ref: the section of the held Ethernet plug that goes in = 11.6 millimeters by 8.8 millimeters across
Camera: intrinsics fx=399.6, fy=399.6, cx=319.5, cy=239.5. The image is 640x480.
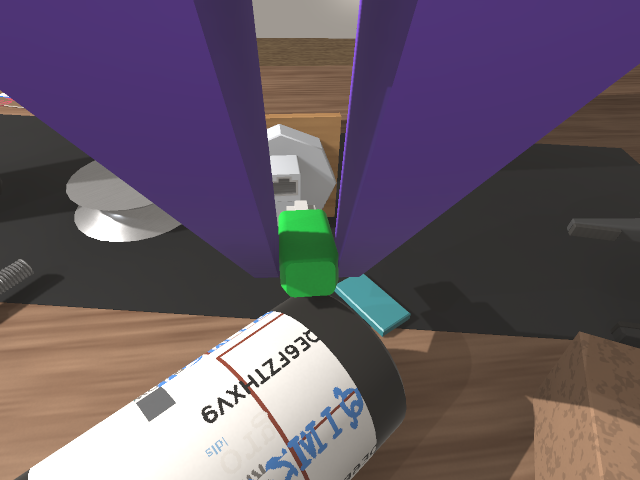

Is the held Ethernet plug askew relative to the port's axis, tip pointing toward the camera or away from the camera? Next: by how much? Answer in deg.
away, 15 degrees
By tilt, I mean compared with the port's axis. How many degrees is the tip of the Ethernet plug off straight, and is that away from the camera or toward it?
15°, away from the camera
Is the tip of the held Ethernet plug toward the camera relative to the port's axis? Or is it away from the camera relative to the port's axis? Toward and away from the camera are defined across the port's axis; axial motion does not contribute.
toward
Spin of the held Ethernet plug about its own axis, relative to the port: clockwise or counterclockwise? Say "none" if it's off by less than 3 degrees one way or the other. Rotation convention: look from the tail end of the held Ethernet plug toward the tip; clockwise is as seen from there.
none
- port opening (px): (284, 188)
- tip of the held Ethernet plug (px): (300, 212)
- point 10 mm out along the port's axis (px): (285, 199)
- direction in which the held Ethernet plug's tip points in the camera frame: [-0.10, -0.42, 0.90]
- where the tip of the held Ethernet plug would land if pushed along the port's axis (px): (293, 168)
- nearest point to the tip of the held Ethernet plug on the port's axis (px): (289, 233)
